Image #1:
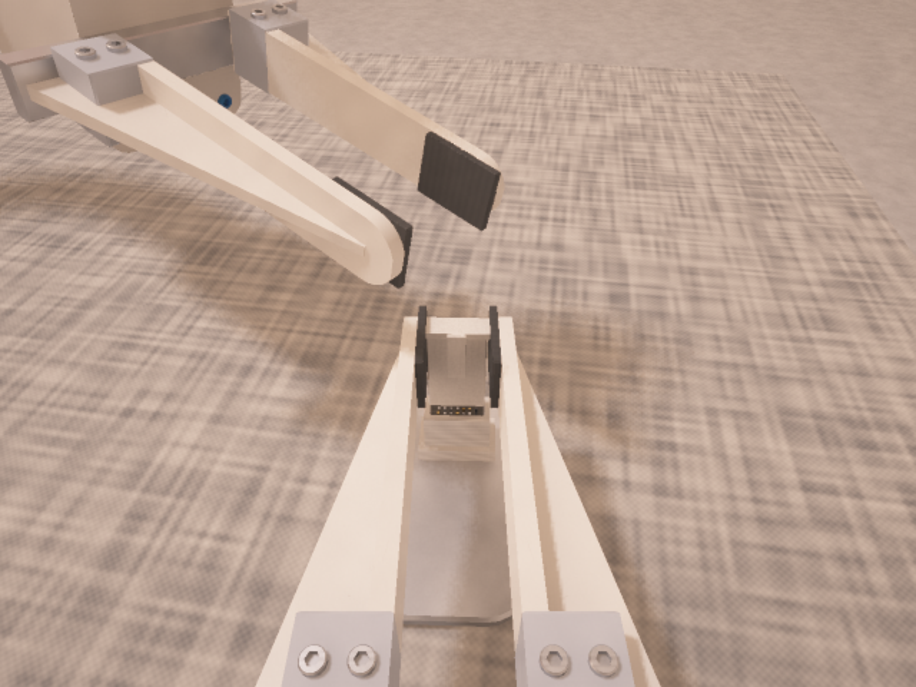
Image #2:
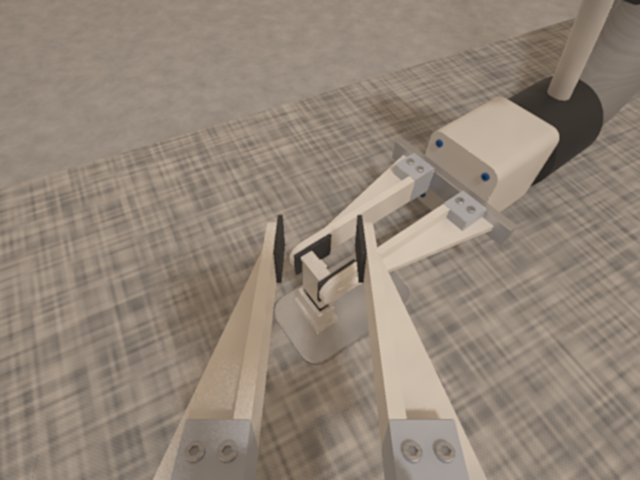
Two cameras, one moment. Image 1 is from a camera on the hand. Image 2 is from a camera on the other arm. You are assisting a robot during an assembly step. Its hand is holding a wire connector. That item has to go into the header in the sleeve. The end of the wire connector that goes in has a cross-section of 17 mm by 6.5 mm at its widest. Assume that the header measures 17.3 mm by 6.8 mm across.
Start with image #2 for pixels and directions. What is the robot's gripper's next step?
It's lined up and straight, so slide it straight in.
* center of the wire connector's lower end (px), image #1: (457, 398)
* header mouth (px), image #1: (457, 407)
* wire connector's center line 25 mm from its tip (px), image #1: (456, 338)
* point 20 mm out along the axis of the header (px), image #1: (457, 362)
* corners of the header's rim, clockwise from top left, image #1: (430, 399), (484, 400), (484, 416), (429, 414)
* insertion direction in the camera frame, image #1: [0.00, 0.74, 0.67]
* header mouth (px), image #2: (315, 297)
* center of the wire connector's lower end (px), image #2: (315, 294)
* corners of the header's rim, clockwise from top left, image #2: (302, 289), (312, 284), (329, 305), (319, 312)
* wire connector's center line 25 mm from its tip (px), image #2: (316, 271)
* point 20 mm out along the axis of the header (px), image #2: (316, 280)
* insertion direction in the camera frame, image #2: [-0.02, 0.58, 0.81]
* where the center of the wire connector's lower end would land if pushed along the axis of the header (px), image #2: (315, 297)
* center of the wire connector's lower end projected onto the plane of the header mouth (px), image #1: (457, 407)
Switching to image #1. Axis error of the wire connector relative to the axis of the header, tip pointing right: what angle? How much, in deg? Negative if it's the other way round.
0
